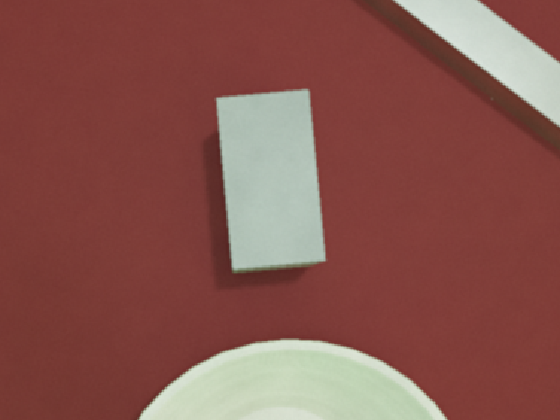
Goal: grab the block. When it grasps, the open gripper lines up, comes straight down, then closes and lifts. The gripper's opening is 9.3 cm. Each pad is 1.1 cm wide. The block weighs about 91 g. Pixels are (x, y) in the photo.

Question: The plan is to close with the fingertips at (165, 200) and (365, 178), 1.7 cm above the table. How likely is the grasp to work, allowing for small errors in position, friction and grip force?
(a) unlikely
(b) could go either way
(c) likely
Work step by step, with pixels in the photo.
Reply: Way in: clear.
The fingers overlap it by 1.8 cm from their tips.
Width at the pads: 3.8 cm
Once gripped, the pads press on it head-on.
Weight: about 91 g
Center of mass: (267, 188), 0.1 cm horizontally from the middle of where it's gripped
The pads can hold that.
Answer: c
